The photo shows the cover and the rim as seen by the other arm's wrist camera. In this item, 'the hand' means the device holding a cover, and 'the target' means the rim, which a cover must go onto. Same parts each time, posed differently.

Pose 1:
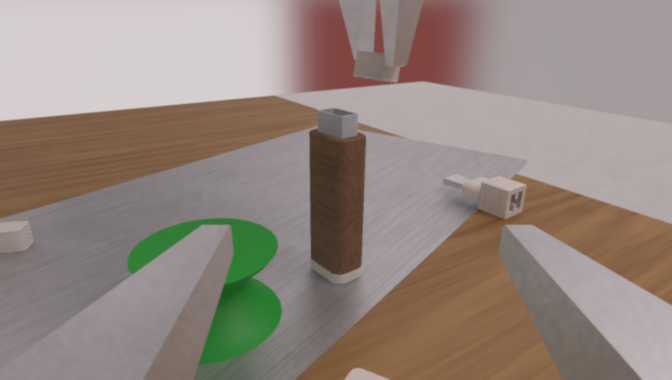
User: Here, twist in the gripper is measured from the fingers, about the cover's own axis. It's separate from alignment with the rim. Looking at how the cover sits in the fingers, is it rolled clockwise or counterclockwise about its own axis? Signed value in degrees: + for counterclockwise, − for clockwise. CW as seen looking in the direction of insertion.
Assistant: 9.2
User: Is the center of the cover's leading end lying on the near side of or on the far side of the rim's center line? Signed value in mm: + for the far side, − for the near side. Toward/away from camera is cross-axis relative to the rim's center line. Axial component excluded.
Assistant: 25.6
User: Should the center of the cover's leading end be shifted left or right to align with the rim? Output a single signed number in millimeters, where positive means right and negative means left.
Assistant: -17.3
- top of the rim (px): (337, 111)
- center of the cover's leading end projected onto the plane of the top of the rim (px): (374, 102)
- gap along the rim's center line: 11.3 mm

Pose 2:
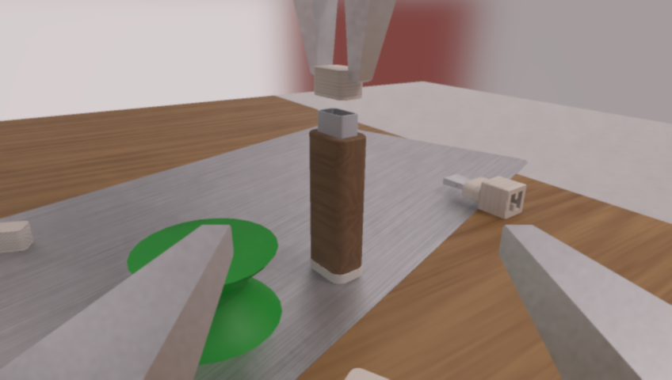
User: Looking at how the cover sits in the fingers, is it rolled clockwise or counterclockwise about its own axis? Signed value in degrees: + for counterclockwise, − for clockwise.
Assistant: 0.0
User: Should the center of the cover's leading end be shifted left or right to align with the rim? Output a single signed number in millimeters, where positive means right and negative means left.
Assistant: 0.0
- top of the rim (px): (337, 111)
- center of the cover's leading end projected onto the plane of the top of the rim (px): (337, 111)
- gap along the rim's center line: 7.1 mm

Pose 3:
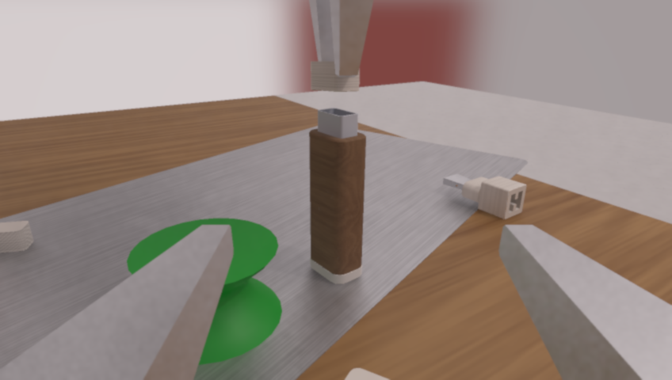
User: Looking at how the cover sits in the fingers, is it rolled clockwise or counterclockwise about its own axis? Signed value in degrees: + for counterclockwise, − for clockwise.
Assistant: 24.1
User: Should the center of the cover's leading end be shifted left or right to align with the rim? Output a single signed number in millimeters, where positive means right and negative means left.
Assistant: 1.4
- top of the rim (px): (337, 111)
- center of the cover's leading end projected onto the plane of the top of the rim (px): (334, 111)
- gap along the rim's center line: 9.5 mm

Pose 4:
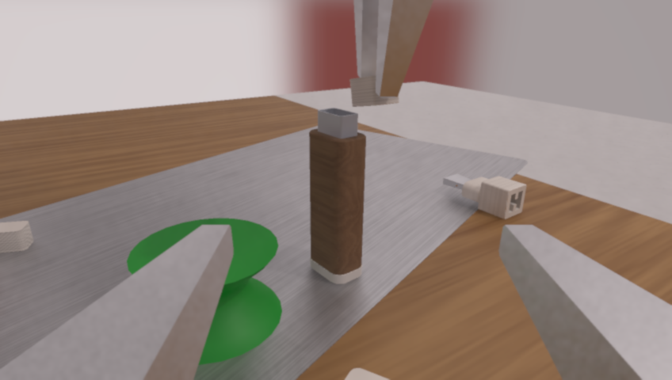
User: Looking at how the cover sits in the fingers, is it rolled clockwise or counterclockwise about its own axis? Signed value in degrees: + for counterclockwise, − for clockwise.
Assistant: 20.1
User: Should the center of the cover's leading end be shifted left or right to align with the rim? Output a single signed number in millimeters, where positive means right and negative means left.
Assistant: -16.8
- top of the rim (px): (337, 111)
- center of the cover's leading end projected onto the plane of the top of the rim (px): (374, 112)
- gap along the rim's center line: 3.4 mm

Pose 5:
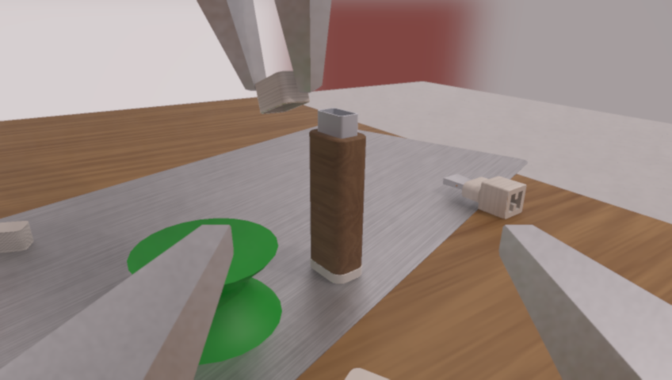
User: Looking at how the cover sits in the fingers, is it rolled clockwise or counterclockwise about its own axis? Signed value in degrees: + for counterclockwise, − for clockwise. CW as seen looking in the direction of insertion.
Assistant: -15.8
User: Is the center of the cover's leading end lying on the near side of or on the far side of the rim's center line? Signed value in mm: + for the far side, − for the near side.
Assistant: -15.9
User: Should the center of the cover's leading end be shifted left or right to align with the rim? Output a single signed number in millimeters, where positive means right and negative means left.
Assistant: 22.7
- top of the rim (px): (337, 111)
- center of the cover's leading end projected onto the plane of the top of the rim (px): (285, 119)
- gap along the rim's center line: 4.9 mm

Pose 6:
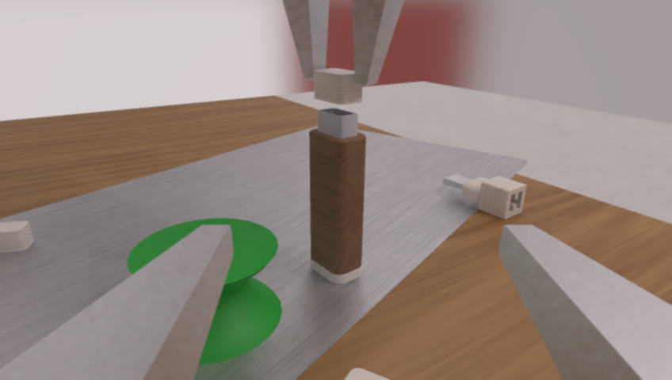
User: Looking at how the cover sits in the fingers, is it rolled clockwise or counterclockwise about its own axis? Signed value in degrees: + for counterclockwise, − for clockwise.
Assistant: -13.7
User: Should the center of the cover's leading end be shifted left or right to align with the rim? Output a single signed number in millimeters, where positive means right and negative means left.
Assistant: 0.0
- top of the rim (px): (337, 111)
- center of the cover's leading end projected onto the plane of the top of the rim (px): (337, 112)
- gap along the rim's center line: 5.4 mm

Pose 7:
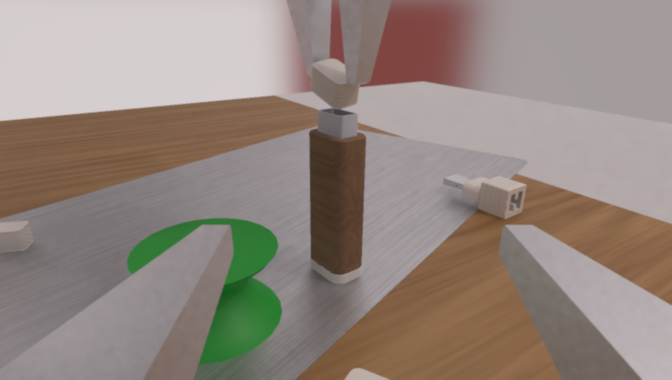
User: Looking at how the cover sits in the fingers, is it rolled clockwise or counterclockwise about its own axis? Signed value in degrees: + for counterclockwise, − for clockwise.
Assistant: -1.6
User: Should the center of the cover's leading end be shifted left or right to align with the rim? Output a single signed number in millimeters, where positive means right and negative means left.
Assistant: 1.8
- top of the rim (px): (337, 111)
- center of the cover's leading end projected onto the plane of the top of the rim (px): (333, 110)
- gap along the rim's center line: 6.7 mm
